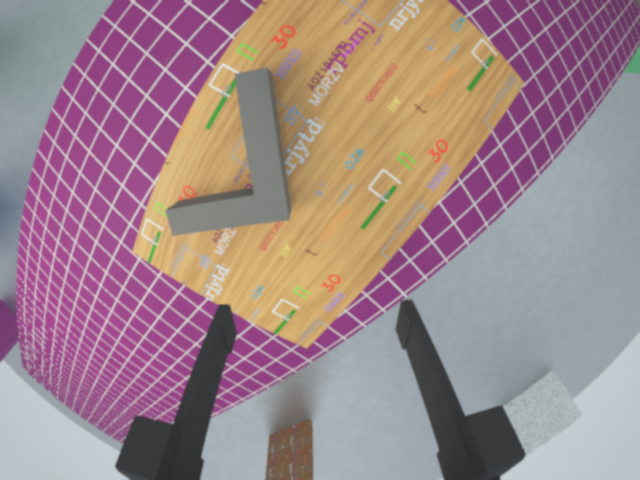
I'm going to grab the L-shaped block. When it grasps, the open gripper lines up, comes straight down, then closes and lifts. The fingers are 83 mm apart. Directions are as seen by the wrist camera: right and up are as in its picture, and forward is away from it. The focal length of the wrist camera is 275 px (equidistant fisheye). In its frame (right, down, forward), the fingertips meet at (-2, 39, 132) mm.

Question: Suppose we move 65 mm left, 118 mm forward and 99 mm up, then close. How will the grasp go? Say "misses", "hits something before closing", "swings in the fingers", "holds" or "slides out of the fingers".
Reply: holds

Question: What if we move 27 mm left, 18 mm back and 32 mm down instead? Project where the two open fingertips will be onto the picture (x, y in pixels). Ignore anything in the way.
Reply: (180, 382) and (347, 389)

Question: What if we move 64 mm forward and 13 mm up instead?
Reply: (260, 276) and (374, 274)

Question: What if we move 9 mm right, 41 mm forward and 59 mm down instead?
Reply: (270, 382) and (388, 377)

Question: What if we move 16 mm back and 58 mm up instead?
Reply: (221, 199) and (408, 196)
